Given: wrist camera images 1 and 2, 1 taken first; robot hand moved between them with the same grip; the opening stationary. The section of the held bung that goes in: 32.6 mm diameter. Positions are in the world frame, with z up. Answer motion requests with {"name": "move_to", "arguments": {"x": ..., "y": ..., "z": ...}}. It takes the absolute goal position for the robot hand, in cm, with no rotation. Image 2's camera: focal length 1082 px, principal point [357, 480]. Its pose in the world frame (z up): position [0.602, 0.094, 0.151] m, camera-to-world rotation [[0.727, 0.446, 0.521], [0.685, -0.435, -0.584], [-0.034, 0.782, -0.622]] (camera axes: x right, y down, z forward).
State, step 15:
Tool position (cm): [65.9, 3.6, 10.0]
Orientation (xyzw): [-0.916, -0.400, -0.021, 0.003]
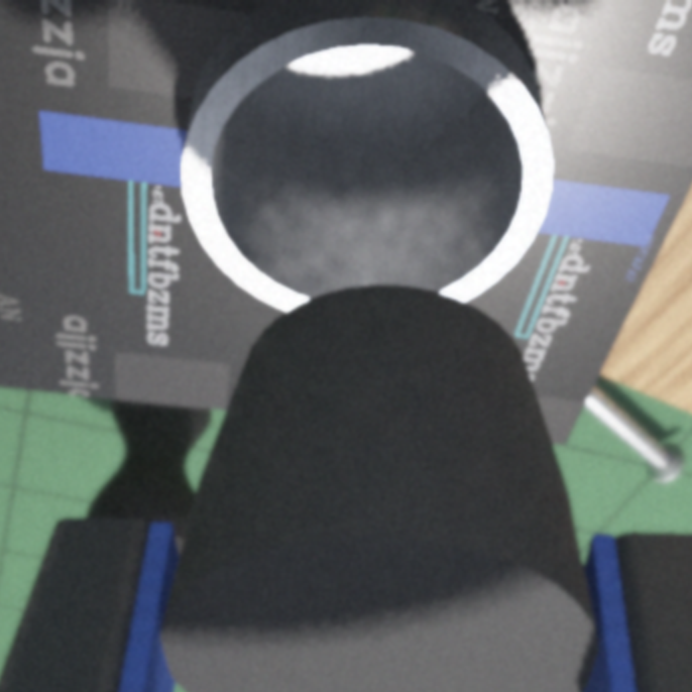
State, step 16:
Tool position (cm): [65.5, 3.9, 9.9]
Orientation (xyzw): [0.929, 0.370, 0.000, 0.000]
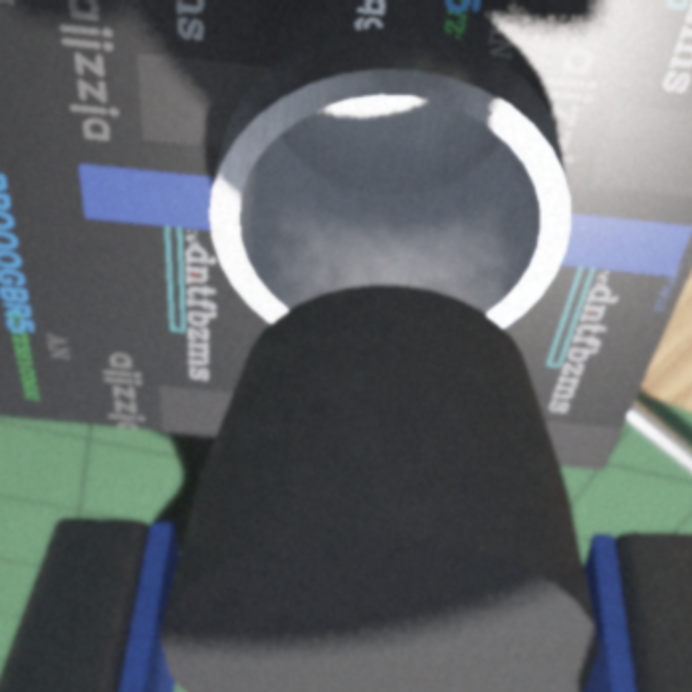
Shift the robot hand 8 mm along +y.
{"name": "move_to", "arguments": {"x": 65.5, "y": 4.7, "z": 9.9}}

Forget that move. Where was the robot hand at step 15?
[65.9, 3.6, 10.0]

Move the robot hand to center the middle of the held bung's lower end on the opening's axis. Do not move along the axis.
{"name": "move_to", "arguments": {"x": 65.5, "y": 3.9, "z": 9.9}}
